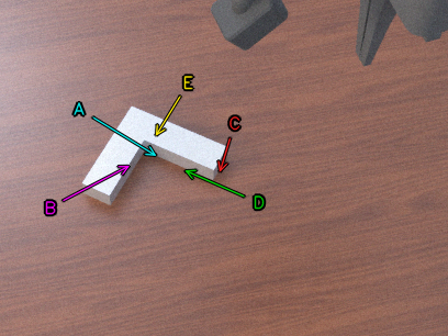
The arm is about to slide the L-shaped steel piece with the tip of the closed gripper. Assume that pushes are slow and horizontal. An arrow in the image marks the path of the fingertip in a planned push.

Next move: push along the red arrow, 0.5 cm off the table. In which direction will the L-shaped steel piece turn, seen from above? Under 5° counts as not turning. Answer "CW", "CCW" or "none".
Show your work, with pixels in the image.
The push goes from (230, 138) to (220, 170).
In the image, it goes mostly down.
The center of mass is at (149, 152).
The push's line passes right of the center of mass.
Pushing down, right of the center of mass, turns it clockwise.
Answer: CW
